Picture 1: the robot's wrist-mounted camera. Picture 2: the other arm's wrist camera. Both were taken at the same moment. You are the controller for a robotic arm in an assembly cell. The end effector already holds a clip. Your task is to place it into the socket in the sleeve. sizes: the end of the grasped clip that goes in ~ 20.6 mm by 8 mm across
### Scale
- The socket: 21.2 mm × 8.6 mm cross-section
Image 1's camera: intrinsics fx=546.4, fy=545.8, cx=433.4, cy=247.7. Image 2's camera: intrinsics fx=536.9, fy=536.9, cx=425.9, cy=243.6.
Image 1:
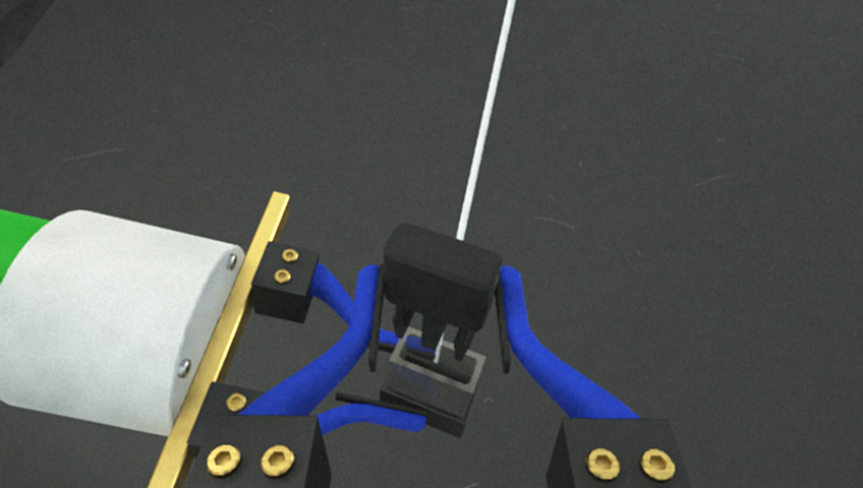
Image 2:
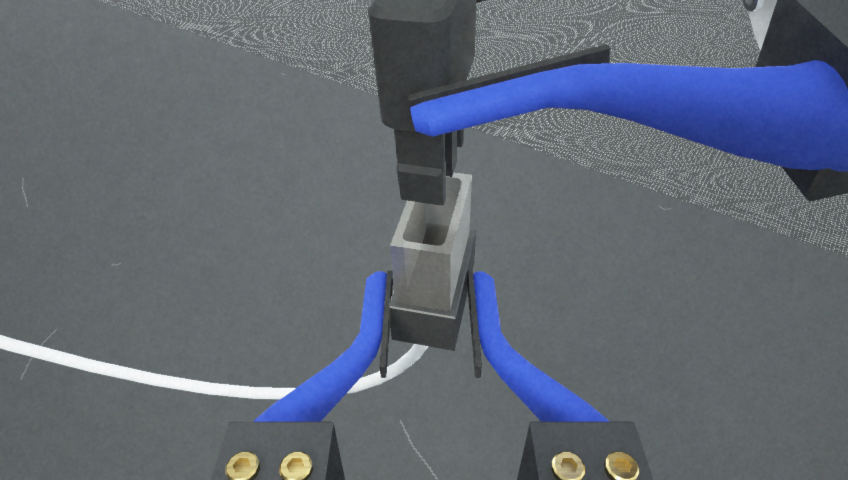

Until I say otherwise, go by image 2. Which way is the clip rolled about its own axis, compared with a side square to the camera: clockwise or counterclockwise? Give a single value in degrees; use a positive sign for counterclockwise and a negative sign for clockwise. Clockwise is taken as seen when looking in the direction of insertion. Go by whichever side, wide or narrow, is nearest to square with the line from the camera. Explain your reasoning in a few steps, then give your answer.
Across its tip, its midline runs from [413, 166] to [454, 171]
Square to the camera, that would run from [412, 169] to [454, 168]
So it's rolled about 15° clockwise
Final answer: -15
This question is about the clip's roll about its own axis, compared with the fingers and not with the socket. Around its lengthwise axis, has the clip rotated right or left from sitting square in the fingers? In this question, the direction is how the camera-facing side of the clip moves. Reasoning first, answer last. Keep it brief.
Across its tip, its midline runs from [413, 166] to [454, 171]
Square in the fingers, that would run from [412, 171] to [454, 166]
So it's rolled about 21° left
Final answer: Left
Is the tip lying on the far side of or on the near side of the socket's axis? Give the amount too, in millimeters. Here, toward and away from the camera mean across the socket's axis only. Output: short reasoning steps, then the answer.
Image 2: tip at [433, 168], socket at [433, 207]
Image 1: tip at [433, 336], socket at [438, 358]
Let g be the gap along the axis, d the offset away from image 2's camera, and s the offset to the right in image 2
s ≈ 0.2 mm
In image 2 it looks 7.3 mm out along the axis: 0.74 g + 0.67 d = 7.3
In image 1 it looks -2.6 mm across the axis (right is positive): 1.0 d + 0.1 s = -2.6
Solving: g = 12.2 mm, d = -2.6 mm
Final answer: Near side, 2.6 mm
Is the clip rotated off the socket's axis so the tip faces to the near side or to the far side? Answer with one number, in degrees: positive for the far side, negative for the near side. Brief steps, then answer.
Tip at [433, 168]
30 mm back along its center line: [428, 13]
If it were straight, that would be at [431, 8]
The difference has a component of 4.5 px to the near side
At about 2.82 px/mm, that's 4.5 / 2.82 = 1.6 mm
Its rear end leans asin(1.6 / 30) = 3° that way, so its tip points to the far side
Final answer: 3
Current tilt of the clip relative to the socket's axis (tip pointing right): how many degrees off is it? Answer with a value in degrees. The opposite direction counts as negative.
1
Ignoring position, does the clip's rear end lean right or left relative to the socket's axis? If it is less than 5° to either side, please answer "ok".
ok
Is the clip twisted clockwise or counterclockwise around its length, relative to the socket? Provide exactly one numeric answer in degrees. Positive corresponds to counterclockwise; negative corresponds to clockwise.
-1
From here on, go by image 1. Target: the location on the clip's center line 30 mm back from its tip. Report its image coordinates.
[441, 268]
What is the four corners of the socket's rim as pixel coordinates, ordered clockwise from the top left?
[409, 332], [478, 359], [469, 385], [397, 357]
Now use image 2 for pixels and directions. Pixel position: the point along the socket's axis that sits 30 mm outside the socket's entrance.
[431, 75]
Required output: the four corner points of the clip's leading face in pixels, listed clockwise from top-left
[425, 136], [464, 141], [443, 205], [400, 199]
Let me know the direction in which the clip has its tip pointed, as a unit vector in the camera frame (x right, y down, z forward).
[0.04, 0.66, 0.75]
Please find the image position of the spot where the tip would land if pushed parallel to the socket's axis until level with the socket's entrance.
[434, 216]
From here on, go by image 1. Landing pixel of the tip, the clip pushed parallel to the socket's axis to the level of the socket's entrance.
[428, 357]
